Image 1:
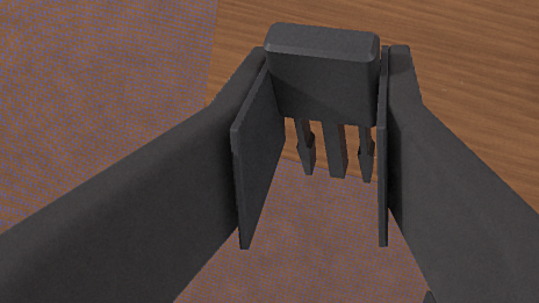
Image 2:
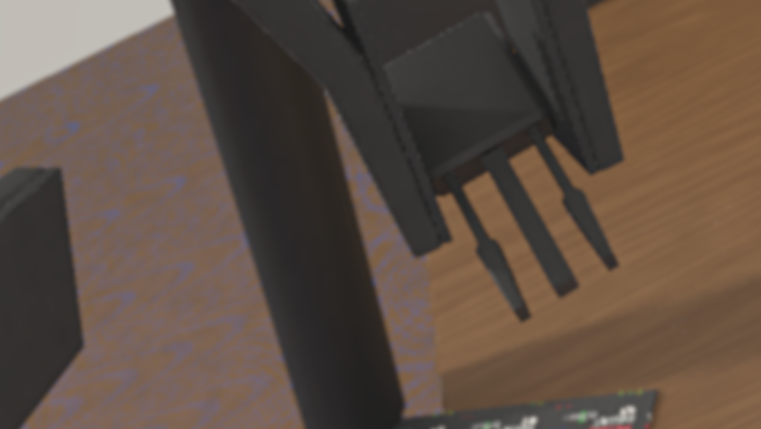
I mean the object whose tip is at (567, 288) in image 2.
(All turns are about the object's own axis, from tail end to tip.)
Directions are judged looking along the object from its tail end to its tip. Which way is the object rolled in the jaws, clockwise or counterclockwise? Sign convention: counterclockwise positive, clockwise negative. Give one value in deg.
-9
